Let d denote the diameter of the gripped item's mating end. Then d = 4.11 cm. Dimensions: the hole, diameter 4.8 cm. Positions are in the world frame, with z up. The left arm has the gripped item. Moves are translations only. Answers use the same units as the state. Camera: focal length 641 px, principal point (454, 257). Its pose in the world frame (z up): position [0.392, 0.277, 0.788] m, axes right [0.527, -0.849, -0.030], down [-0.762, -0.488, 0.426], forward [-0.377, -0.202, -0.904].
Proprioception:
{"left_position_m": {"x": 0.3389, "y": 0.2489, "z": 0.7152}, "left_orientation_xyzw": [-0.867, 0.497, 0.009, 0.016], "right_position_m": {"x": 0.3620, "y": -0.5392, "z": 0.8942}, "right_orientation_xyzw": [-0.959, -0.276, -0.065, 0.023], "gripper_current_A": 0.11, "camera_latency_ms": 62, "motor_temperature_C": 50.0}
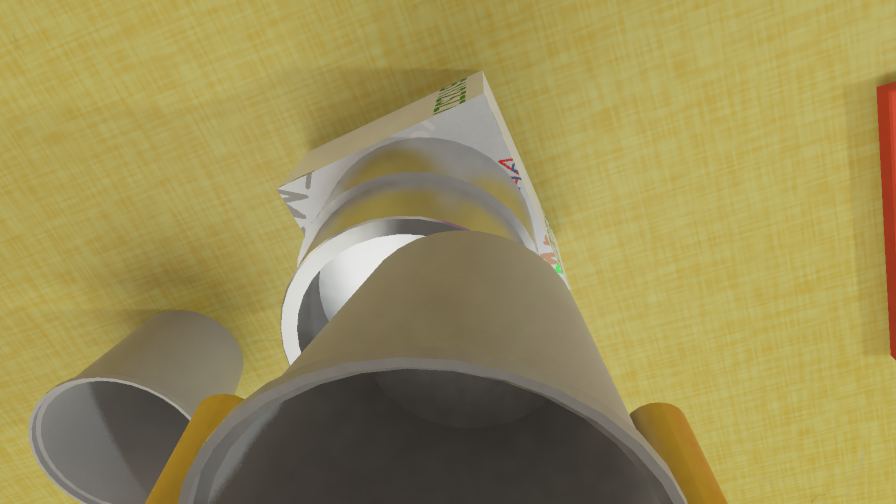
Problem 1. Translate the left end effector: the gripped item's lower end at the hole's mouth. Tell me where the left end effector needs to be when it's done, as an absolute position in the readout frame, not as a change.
{"x": 0.3239, "y": 0.2533, "z": 0.7003}

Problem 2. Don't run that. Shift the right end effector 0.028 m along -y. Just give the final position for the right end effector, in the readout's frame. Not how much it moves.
{"x": 0.3620, "y": -0.5672, "z": 0.8942}
